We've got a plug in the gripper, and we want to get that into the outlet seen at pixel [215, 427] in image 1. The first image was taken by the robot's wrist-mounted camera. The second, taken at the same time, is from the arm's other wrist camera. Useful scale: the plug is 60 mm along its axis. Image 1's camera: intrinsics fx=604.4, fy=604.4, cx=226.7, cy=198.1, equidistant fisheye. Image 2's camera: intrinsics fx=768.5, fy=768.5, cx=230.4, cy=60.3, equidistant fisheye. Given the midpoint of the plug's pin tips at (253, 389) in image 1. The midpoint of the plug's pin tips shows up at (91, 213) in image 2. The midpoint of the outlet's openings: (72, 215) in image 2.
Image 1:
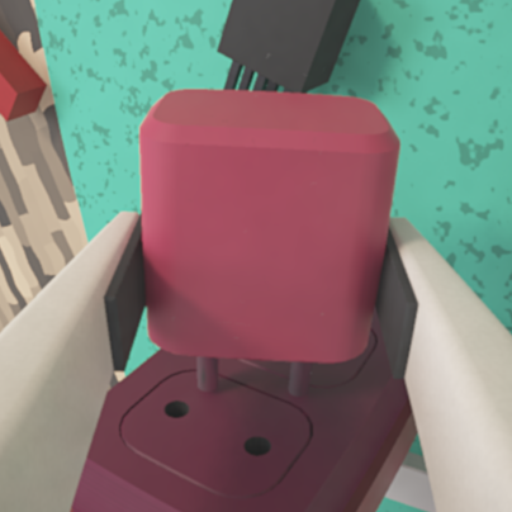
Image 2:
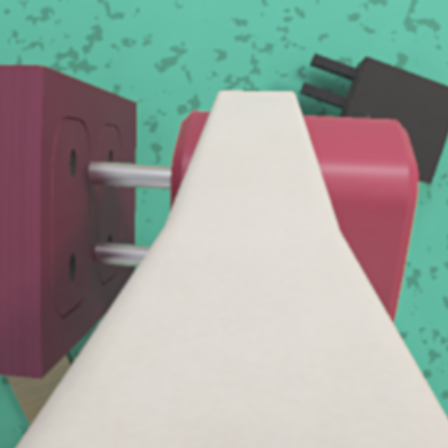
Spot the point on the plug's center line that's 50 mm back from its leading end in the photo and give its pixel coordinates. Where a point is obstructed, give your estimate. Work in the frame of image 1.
(267, 166)
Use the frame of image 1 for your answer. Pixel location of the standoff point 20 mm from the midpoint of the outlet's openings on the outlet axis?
(213, 348)
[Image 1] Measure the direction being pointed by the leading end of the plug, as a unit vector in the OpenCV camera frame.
[-0.03, 0.91, 0.42]
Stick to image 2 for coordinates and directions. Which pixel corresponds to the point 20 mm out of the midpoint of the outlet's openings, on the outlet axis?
(183, 219)
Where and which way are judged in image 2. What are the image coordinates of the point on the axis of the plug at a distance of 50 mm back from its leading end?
(347, 228)
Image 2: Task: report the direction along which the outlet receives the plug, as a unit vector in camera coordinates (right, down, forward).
[-1.00, -0.01, 0.04]
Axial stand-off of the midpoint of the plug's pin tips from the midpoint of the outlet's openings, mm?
0.6 mm
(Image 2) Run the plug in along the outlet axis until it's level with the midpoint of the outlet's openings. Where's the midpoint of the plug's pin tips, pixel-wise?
(88, 213)
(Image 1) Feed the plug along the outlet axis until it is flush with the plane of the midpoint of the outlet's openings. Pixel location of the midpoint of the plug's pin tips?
(253, 391)
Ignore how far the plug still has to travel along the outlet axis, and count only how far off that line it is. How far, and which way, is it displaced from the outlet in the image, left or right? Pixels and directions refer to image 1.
7.6 mm right
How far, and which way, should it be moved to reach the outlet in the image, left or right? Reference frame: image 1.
7.6 mm left
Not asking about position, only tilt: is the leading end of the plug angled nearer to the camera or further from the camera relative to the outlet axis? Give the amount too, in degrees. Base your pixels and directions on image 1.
further, 1°
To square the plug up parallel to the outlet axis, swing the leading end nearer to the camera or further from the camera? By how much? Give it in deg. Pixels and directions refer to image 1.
nearer, 1°
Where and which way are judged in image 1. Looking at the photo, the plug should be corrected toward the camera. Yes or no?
Yes
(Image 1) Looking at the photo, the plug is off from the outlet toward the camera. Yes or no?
No
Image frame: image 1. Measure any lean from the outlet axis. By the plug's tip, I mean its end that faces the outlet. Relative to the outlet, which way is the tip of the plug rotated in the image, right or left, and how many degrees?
Left, 2 degrees
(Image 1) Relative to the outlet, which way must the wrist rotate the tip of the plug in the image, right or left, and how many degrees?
Right, 2 degrees
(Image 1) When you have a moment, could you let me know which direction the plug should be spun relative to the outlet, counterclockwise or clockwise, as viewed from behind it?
Clockwise
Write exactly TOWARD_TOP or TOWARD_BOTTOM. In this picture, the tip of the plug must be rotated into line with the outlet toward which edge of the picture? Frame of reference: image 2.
TOWARD_BOTTOM
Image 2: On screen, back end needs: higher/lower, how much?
Higher, 2°
